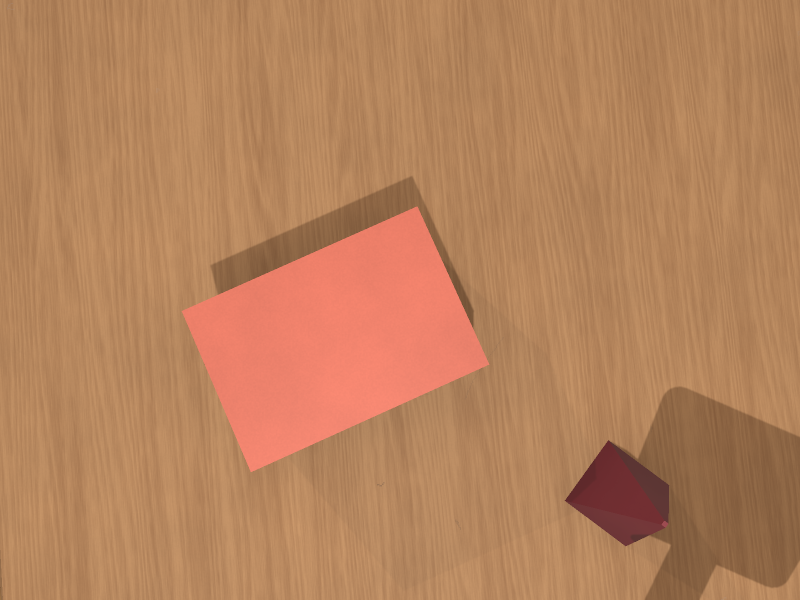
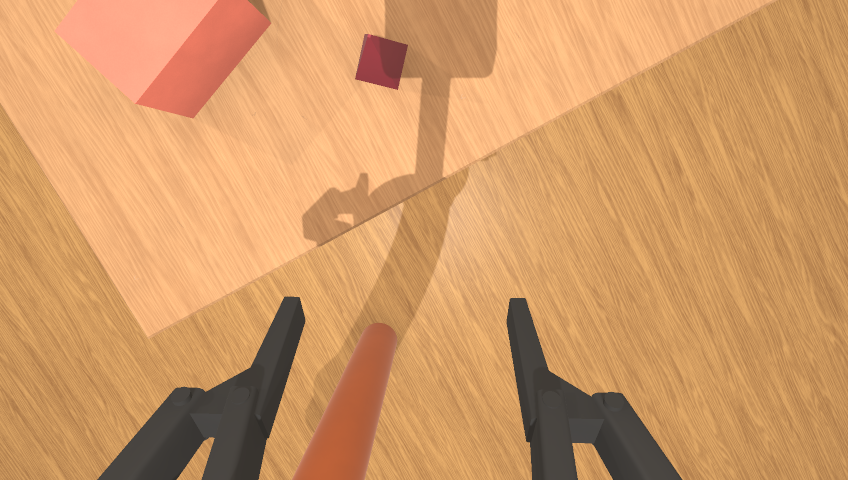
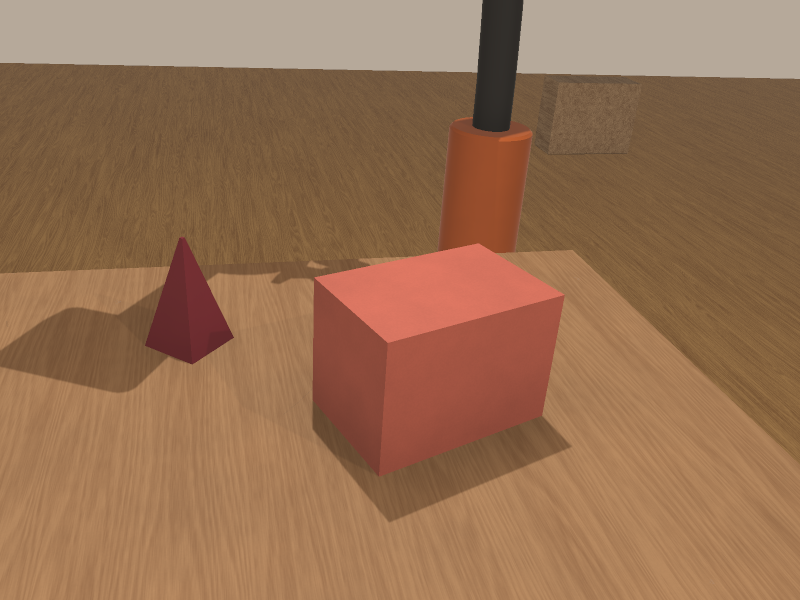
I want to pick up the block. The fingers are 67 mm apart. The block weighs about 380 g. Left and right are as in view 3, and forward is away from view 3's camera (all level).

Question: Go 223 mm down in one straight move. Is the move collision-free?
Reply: No.
